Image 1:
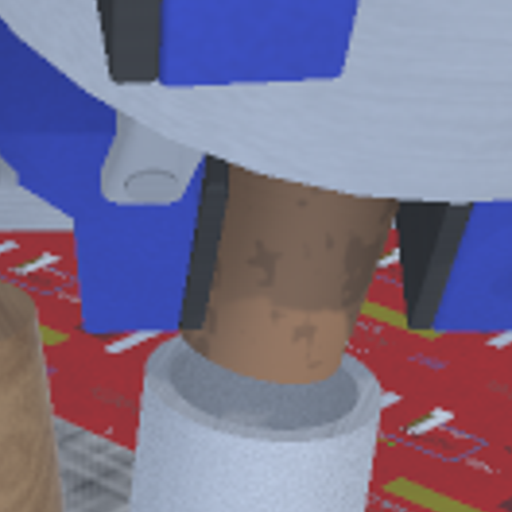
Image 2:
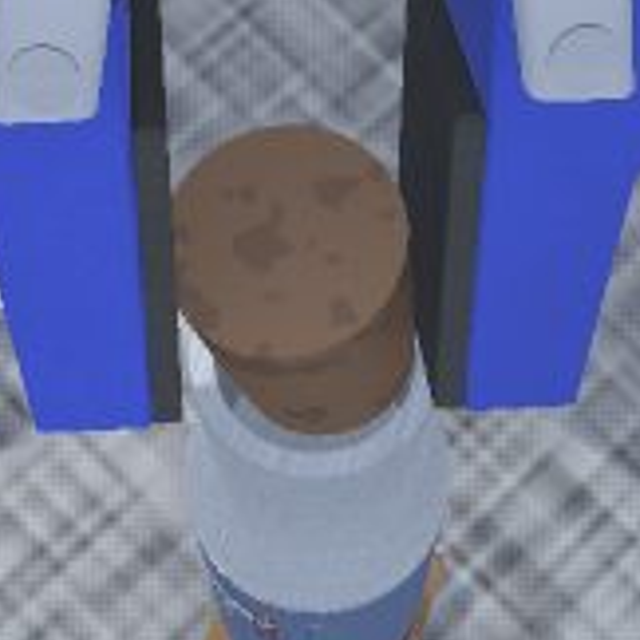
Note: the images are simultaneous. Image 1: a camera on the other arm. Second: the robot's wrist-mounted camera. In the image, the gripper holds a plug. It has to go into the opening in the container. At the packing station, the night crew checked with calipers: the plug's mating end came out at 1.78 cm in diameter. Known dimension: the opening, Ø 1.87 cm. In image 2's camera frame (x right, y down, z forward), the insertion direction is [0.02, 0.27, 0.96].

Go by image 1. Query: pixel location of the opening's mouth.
(263, 381)
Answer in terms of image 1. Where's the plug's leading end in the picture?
(258, 341)
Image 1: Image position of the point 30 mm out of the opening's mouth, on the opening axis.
(302, 98)
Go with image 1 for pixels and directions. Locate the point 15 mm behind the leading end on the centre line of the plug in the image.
(298, 204)
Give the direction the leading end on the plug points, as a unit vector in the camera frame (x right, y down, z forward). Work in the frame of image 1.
[-0.21, 0.89, 0.41]
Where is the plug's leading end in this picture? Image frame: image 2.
(324, 348)
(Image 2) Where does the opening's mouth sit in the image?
(314, 356)
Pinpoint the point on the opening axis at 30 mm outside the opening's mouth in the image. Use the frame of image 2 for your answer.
(312, 213)
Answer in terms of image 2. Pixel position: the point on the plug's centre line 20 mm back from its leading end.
(290, 260)
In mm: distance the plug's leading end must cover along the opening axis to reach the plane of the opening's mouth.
3.9 mm
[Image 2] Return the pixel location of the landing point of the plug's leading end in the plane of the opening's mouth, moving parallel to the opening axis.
(324, 364)
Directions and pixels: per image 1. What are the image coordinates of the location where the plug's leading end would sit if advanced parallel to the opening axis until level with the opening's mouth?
(254, 377)
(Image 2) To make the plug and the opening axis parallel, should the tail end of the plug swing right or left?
Right
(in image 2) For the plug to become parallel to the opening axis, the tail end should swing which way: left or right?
Right
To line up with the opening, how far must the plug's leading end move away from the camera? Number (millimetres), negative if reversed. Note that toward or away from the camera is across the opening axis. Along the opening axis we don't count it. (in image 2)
0.8
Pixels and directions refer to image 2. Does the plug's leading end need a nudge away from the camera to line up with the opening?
Yes
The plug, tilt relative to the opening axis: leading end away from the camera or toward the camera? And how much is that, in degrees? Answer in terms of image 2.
Away, 0.7 degrees
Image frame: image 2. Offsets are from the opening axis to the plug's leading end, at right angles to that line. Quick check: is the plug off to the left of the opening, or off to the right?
It's off to the right.
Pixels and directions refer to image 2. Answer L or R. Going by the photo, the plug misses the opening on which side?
R
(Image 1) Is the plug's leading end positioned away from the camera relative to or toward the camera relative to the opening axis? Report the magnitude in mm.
Away, 0.7 mm
